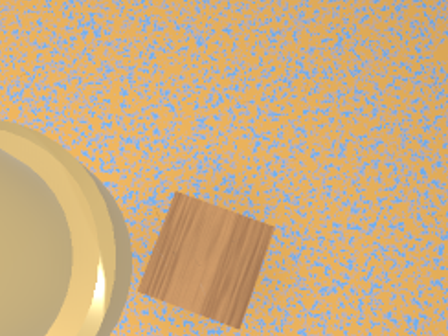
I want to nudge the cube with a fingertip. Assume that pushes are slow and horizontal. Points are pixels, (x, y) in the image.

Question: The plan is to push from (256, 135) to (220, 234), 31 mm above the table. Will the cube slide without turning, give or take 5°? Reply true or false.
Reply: true
